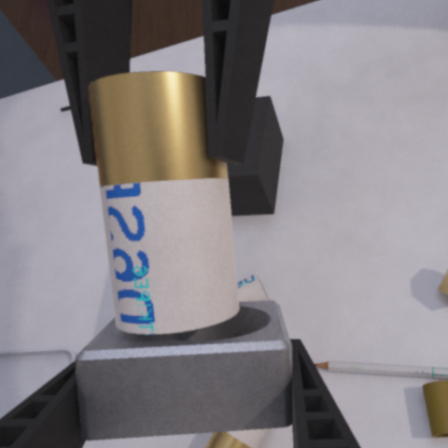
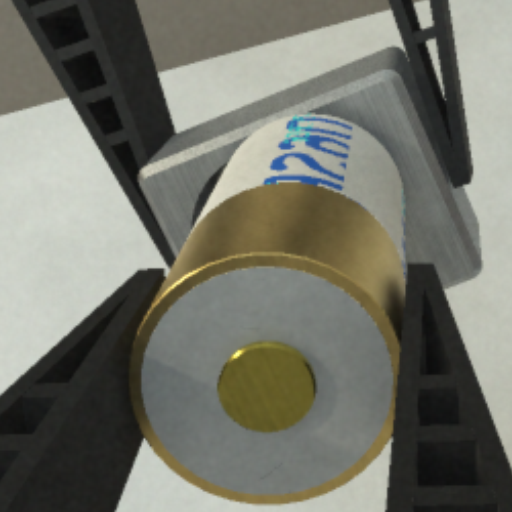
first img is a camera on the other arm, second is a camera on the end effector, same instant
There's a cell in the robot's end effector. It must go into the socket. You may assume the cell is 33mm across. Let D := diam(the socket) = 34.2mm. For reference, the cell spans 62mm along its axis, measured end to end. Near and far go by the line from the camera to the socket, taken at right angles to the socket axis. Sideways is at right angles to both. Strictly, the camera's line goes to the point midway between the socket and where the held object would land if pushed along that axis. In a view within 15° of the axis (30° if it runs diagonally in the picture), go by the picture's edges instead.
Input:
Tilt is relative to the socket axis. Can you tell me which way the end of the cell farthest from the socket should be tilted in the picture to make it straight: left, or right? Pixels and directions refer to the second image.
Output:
Left

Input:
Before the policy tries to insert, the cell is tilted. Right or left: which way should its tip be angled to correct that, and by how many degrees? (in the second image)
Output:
Right, 2 degrees

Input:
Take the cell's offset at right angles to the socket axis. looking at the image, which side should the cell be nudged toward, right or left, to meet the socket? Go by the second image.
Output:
left

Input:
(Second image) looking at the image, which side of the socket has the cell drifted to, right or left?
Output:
right

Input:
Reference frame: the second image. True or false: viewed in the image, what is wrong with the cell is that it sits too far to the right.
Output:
True

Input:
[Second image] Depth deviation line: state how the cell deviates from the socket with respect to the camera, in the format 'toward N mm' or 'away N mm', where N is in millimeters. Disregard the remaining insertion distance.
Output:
toward 9.2 mm

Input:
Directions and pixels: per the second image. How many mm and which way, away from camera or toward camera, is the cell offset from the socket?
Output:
9.2 mm toward the camera.
